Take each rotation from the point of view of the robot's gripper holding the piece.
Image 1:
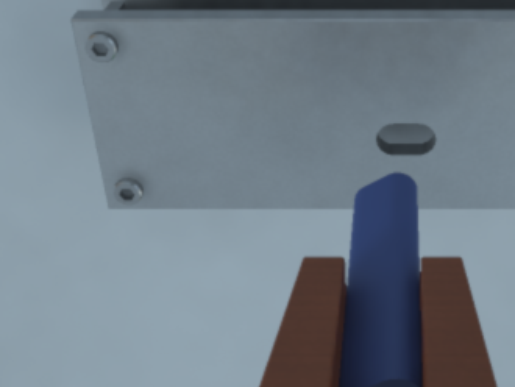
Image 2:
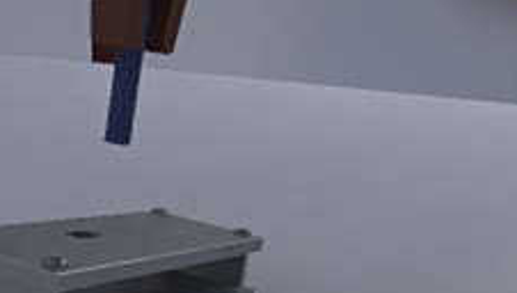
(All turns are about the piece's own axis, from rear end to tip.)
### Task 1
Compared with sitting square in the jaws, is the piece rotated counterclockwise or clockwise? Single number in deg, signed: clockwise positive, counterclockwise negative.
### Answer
-30
